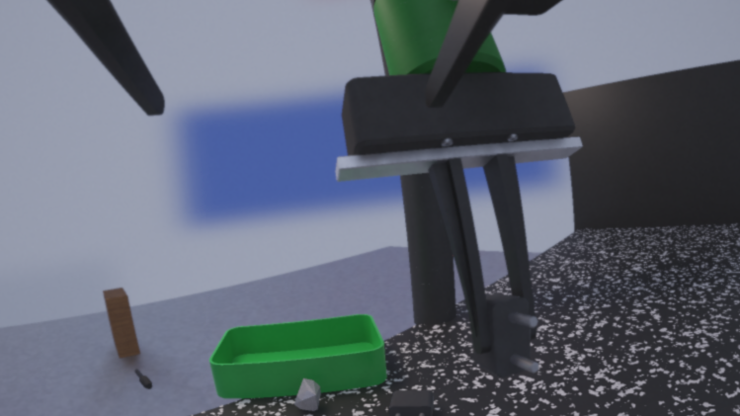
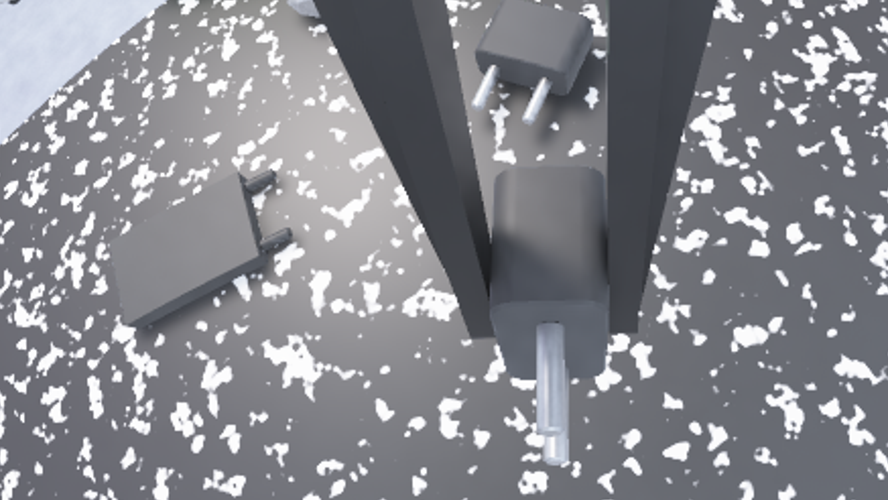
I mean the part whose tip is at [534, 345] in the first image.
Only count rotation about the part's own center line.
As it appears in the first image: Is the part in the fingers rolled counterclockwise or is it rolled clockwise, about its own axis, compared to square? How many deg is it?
Clockwise, 1 deg
